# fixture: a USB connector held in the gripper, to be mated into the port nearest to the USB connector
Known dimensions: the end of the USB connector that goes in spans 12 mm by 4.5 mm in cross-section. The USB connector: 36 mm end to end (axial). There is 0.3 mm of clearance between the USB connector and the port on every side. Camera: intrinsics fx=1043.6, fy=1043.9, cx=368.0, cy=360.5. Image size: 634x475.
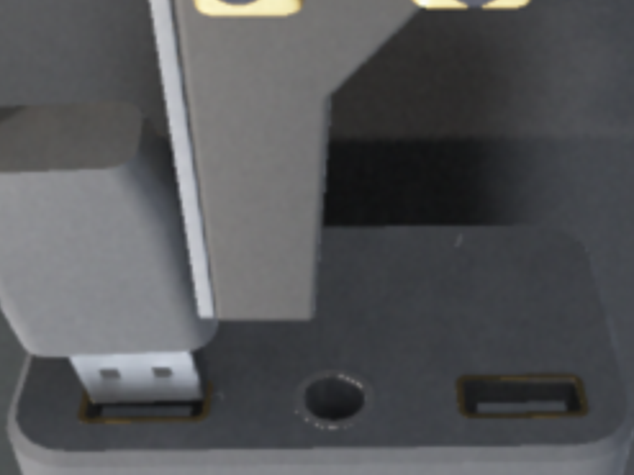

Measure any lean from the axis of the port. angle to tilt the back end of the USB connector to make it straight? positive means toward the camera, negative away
-11°
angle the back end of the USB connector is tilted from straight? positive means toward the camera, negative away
+11°
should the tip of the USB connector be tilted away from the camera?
no
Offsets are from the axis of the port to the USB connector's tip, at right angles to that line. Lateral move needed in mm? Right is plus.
-0.9 mm
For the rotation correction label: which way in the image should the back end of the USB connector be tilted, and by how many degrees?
Right, 7°
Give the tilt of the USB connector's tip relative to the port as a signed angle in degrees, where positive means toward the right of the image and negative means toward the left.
+7°
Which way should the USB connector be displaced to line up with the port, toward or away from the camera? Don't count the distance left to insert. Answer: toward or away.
away
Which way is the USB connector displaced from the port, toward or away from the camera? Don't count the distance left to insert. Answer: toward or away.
toward
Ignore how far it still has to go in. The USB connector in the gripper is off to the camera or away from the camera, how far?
To the camera, 1.8 mm.
